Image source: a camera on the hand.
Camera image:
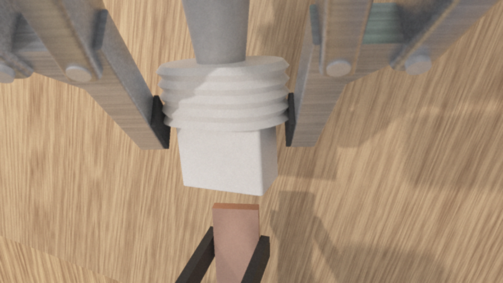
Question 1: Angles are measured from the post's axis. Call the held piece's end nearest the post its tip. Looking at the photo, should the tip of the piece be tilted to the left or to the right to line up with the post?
To the left.
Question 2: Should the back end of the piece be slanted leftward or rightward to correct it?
It should be slanted rightward.
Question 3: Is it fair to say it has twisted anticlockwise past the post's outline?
No
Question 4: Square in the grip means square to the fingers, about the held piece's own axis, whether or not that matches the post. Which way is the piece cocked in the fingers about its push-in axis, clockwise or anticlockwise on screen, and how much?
clockwise, 22°
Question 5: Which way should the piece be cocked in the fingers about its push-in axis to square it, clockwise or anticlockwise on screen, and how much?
anticlockwise, 22°
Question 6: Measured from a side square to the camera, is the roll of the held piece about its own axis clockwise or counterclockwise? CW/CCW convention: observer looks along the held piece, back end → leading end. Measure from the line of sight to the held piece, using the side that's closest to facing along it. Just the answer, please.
Clockwise
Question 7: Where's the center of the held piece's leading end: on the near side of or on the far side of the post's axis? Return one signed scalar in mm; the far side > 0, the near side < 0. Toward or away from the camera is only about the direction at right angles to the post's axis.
-5.2
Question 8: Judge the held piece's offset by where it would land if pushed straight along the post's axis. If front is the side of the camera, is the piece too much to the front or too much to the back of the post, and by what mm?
Too much to the front, 5.2 mm.
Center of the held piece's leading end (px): (231, 180)
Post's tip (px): (235, 206)
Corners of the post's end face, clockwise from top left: (214, 202), (259, 204), (258, 210), (211, 208)
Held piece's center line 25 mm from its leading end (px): (224, 104)
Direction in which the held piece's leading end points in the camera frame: [0.06, 0.94, 0.33]
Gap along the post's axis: 12.1 mm
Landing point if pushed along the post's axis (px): (232, 214)
